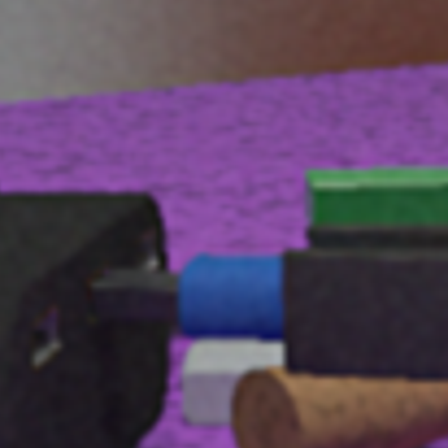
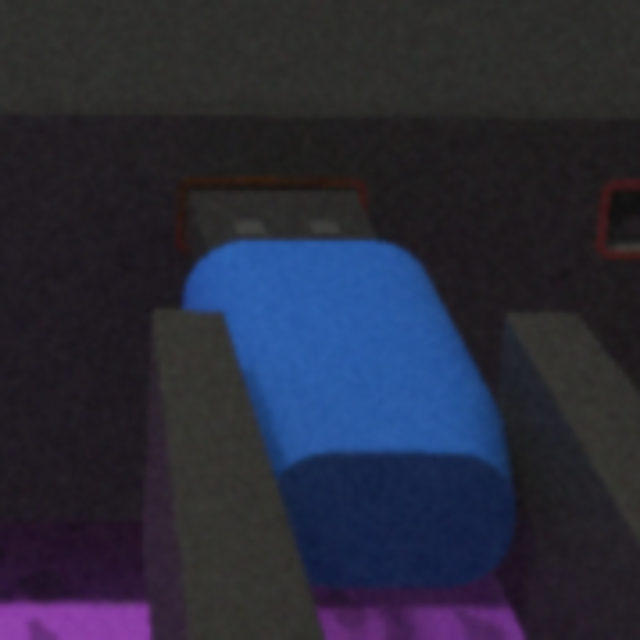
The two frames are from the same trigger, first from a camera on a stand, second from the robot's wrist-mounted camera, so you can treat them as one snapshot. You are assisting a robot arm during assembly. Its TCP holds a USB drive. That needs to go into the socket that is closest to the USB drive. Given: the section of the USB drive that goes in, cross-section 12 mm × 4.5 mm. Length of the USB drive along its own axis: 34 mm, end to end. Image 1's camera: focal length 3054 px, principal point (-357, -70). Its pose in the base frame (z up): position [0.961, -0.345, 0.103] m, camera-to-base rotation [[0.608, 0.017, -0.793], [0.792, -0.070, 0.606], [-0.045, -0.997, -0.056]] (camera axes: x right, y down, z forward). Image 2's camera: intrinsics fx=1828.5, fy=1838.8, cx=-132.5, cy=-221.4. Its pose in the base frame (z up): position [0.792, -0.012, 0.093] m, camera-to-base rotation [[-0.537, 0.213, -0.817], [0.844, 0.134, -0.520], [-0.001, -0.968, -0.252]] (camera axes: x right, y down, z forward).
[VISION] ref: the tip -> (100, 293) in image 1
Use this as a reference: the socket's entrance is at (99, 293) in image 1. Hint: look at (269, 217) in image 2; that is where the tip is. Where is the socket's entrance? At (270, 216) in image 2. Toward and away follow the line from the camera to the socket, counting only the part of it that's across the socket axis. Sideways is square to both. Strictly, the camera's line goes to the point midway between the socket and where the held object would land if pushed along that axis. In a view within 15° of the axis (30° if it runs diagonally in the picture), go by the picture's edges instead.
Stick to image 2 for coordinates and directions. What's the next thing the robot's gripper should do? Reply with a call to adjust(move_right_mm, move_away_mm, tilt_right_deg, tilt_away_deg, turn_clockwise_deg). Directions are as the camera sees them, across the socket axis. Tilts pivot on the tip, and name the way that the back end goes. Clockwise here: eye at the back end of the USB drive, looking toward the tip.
adjust(0.1, 0.0, 0, 0, 0)
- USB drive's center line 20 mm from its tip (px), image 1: (250, 297)
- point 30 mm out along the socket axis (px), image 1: (326, 298)
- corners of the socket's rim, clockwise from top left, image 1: (88, 283), (109, 267), (110, 303), (89, 320)
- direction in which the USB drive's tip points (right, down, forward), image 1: [-0.93, 0.02, 0.36]
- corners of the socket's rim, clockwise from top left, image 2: (186, 184), (358, 186), (354, 247), (183, 245)
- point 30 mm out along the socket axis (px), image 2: (373, 473)
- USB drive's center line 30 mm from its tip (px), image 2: (371, 477)
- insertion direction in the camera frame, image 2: [0.02, -0.25, 0.97]
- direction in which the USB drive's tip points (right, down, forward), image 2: [0.02, -0.26, 0.97]
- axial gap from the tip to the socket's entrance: 0.2 mm
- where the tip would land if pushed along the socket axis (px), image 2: (269, 216)
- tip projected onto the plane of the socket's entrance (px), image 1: (99, 293)
